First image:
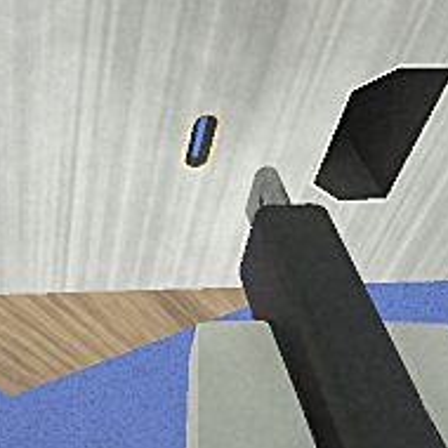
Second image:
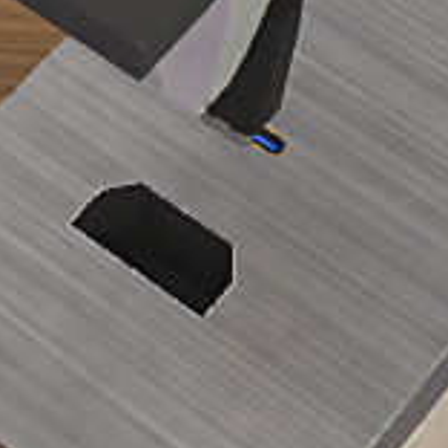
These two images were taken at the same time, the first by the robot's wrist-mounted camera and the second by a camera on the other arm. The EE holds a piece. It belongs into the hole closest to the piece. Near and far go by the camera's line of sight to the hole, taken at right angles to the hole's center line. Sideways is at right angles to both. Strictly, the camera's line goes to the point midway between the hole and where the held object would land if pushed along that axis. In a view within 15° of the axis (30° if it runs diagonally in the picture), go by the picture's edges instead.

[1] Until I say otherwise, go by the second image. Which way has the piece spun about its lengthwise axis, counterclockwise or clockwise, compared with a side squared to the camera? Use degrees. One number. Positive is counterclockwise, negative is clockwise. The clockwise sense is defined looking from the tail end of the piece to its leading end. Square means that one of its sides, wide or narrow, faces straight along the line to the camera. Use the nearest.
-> -25
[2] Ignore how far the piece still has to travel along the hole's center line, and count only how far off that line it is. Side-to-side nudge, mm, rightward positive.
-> 4.4 mm
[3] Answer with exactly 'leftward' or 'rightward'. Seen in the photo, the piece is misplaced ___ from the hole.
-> leftward
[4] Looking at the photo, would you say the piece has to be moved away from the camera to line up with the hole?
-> Yes
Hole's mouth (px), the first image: [200, 141]
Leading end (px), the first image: [260, 190]
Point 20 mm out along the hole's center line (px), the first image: [253, 286]
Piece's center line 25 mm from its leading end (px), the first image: [348, 412]
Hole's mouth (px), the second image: [257, 133]
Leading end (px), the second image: [225, 129]
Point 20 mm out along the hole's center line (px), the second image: [270, 51]
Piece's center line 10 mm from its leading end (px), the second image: [233, 87]
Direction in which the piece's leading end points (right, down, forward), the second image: [-0.03, 0.54, 0.84]
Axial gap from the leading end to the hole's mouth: 6.3 mm
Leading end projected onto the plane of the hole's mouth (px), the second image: [221, 154]
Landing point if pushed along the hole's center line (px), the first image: [243, 152]
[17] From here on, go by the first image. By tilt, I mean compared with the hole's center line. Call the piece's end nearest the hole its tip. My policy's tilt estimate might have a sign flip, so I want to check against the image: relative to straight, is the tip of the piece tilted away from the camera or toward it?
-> The tip is tilted away from the camera.
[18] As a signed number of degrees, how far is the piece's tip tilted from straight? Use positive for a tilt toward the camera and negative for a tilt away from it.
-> -2°
